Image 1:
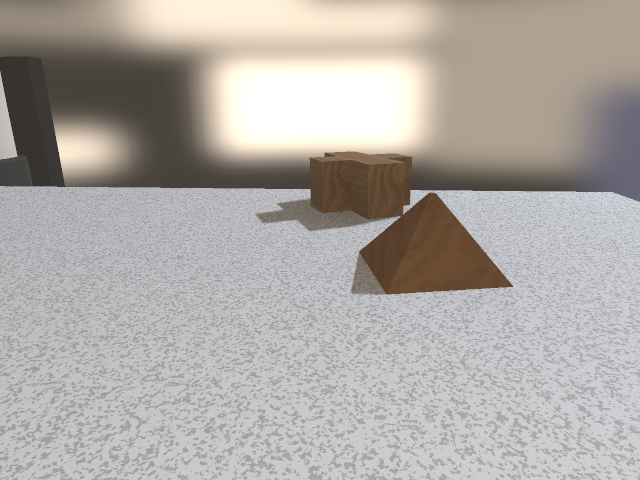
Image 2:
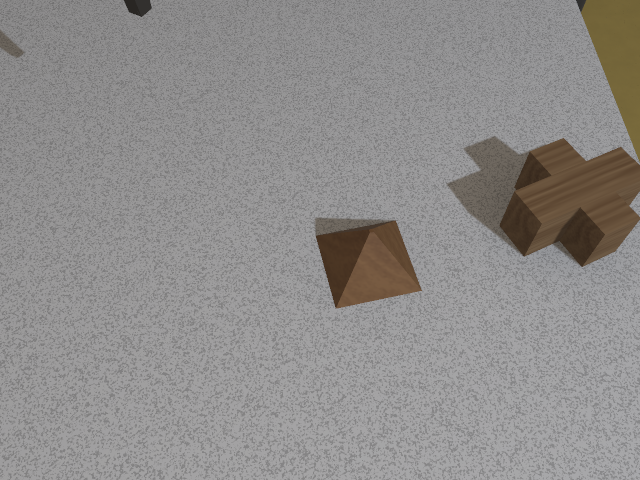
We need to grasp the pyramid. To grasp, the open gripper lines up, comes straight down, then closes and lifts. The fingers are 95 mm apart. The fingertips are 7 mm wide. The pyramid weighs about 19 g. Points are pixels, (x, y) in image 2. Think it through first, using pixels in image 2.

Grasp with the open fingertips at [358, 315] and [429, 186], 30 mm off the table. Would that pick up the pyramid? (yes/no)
Way in: clear.
Between the pads: nothing. They close 8 mm short of it.
Answer: no
